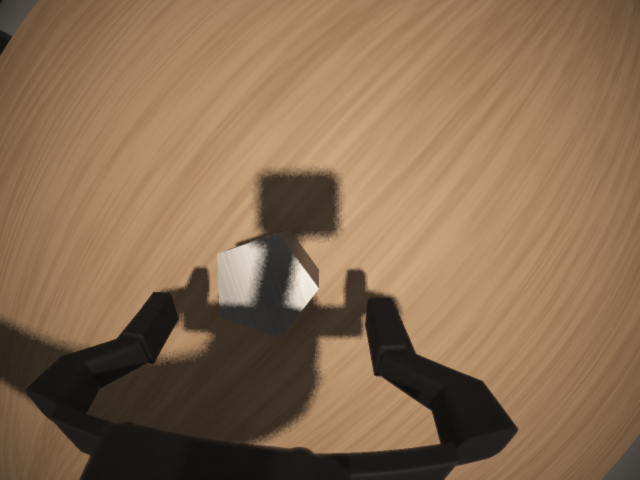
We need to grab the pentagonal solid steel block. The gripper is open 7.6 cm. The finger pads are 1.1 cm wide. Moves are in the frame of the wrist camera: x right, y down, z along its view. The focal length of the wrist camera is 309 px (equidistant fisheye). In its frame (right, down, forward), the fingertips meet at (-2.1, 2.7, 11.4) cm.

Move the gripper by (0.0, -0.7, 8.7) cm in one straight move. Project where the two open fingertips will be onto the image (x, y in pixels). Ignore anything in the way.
(232, 270) and (346, 271)

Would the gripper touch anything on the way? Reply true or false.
true

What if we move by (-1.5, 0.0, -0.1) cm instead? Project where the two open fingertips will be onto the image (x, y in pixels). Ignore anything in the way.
(143, 304) and (325, 313)

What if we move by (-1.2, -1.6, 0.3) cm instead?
(152, 265) and (334, 268)

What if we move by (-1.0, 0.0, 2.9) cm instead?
(183, 294) and (336, 299)

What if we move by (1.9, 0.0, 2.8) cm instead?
(236, 296) and (396, 297)

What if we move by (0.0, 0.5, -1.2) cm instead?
(162, 325) and (370, 333)

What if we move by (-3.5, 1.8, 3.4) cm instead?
(150, 322) and (285, 332)

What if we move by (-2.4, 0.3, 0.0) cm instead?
(128, 309) and (301, 319)
